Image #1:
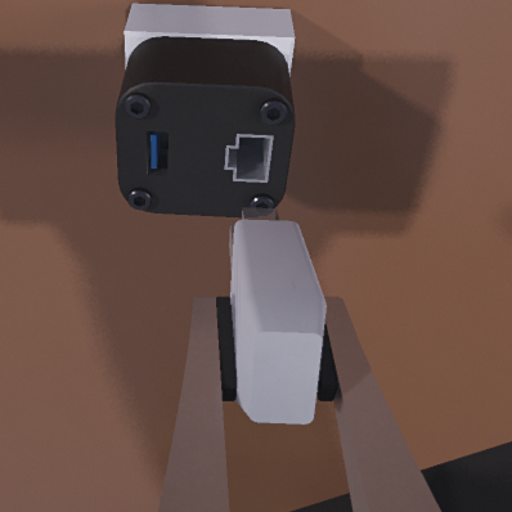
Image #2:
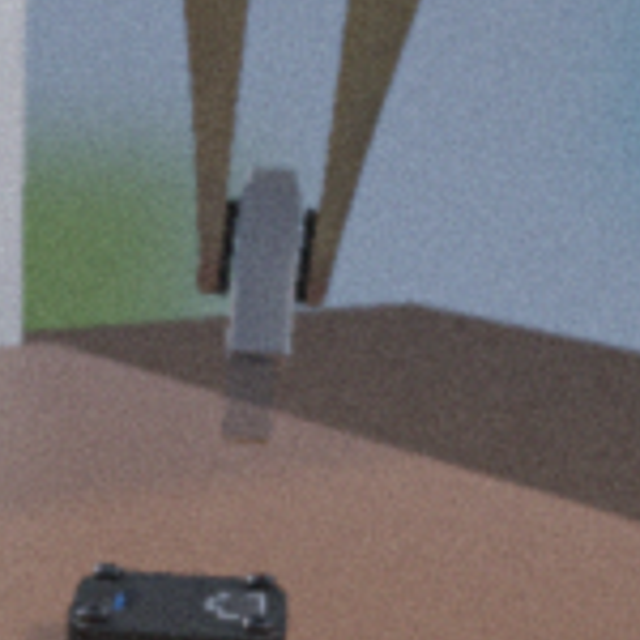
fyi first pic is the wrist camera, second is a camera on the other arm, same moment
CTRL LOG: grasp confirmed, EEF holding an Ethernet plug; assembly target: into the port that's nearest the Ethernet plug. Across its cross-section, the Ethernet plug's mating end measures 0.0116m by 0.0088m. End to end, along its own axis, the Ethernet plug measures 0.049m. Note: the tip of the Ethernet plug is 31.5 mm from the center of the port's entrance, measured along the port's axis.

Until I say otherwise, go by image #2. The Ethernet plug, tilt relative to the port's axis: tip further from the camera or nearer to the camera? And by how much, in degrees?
nearer, 18°
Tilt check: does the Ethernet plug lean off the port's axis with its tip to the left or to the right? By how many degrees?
left, 1°
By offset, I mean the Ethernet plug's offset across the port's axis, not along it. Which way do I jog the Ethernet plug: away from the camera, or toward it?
toward
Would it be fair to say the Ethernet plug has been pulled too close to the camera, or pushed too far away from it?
pushed
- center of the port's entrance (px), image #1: (252, 158)
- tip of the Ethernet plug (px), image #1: (257, 234)
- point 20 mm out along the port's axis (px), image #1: (254, 211)
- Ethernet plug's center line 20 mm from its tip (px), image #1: (265, 279)
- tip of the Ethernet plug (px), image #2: (251, 441)
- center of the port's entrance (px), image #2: (241, 605)
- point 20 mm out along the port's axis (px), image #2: (247, 505)
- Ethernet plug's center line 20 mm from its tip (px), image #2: (259, 334)
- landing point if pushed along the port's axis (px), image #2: (241, 600)
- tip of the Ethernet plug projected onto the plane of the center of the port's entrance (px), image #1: (253, 147)
